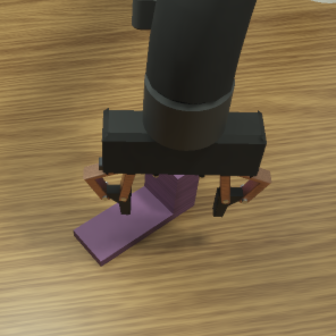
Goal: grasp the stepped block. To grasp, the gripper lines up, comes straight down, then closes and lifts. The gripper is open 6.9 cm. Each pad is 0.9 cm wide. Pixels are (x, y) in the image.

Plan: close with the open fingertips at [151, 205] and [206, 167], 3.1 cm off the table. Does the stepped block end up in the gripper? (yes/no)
yes
